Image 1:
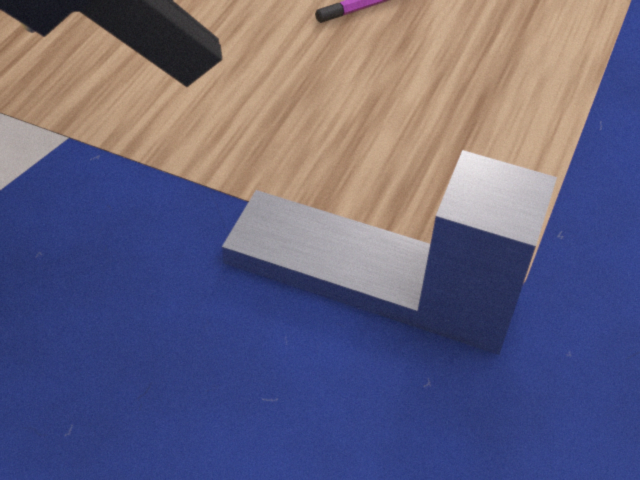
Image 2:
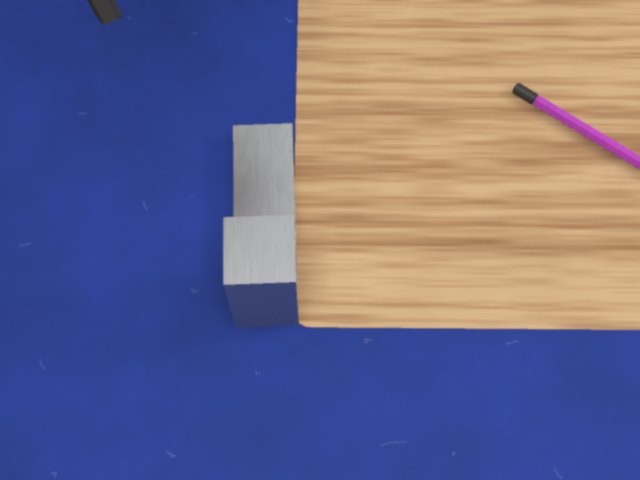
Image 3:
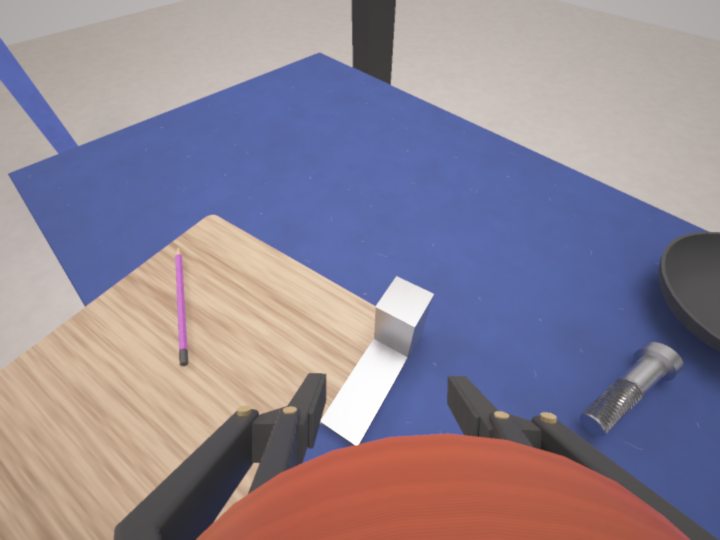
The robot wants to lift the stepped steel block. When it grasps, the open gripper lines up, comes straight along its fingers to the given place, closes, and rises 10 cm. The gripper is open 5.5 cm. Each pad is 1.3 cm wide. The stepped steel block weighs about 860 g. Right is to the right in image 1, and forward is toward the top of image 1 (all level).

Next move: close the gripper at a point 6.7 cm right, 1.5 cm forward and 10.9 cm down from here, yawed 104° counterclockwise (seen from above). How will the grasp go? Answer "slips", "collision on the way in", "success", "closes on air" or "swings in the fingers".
collision on the way in
